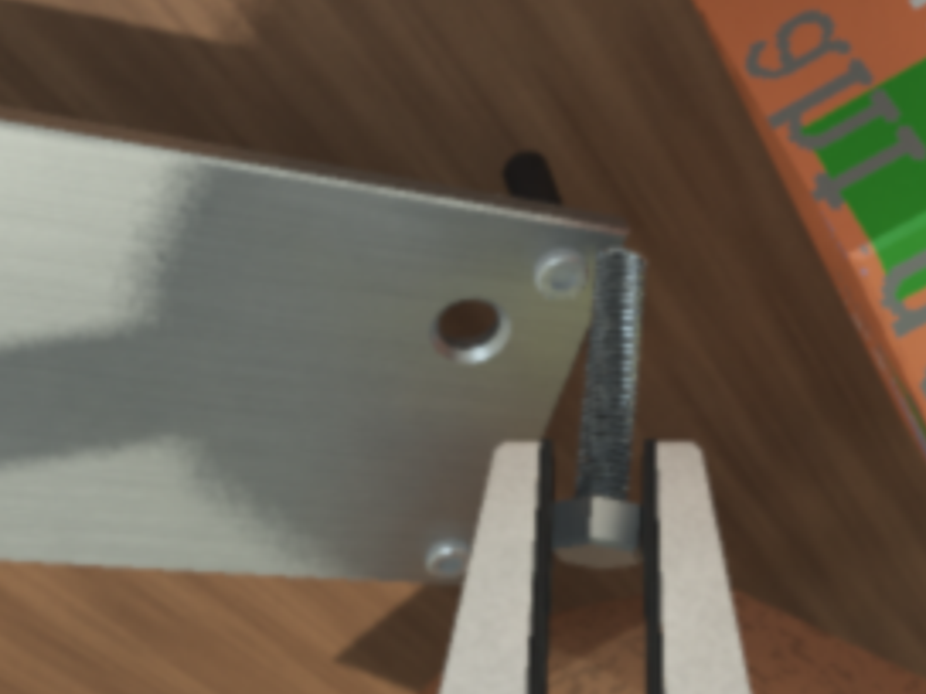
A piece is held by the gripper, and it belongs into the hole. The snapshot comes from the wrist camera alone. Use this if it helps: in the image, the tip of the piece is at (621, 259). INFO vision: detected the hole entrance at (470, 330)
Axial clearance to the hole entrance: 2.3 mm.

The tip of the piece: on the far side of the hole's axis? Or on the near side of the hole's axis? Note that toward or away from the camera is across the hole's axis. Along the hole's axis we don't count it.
near side

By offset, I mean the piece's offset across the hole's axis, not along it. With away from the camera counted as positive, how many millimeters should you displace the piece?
4.6 mm

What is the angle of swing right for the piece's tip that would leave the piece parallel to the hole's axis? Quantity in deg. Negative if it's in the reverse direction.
-21

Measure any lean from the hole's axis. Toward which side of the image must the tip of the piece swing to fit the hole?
Left

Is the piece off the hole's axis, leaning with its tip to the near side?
yes

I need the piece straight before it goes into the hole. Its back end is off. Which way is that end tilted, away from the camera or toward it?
Away from the camera.
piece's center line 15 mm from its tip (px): (608, 405)
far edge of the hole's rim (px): (479, 353)
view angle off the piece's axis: 62°
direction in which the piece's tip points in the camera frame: [0.08, -0.94, 0.33]
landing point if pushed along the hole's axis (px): (615, 245)
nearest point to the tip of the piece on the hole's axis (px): (474, 345)
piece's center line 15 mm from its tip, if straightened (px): (661, 360)
